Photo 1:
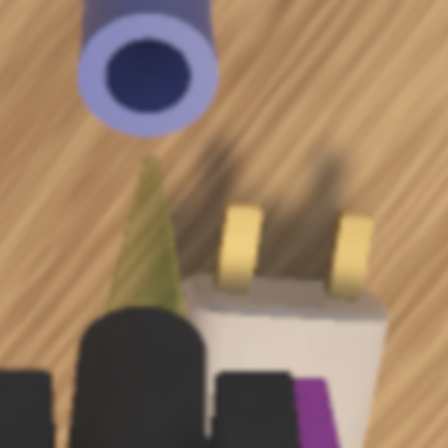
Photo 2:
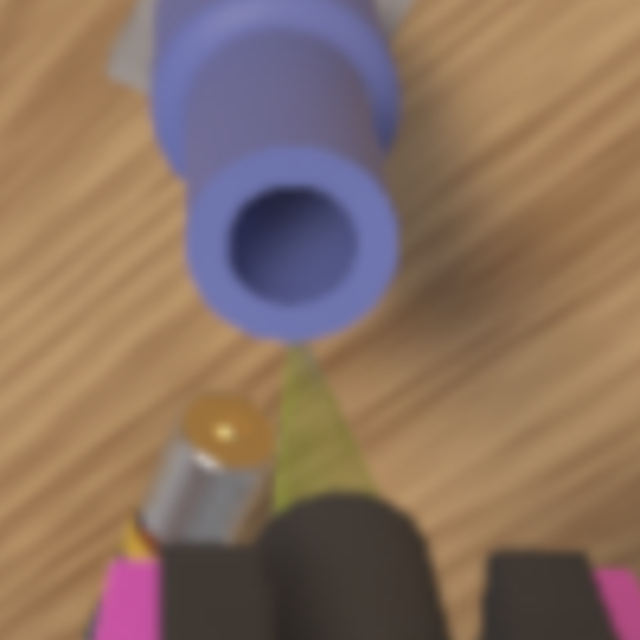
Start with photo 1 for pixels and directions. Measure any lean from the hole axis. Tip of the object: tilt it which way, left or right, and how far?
1.9° to the left
